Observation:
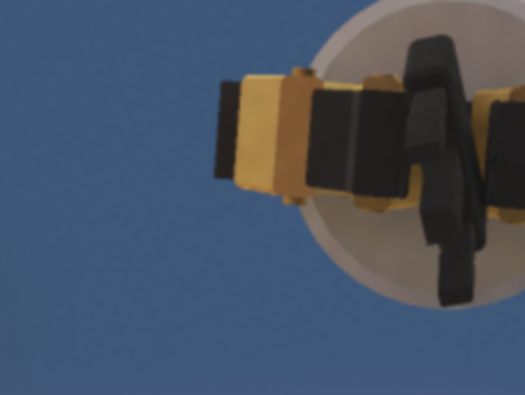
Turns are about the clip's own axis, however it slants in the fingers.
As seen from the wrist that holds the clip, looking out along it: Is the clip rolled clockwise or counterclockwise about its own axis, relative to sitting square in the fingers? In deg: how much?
17° clockwise
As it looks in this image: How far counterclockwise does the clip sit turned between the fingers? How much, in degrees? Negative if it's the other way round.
17
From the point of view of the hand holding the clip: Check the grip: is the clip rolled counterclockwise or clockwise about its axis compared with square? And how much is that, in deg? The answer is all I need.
17° clockwise
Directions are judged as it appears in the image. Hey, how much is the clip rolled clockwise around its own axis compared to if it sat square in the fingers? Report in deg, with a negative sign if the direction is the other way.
-17
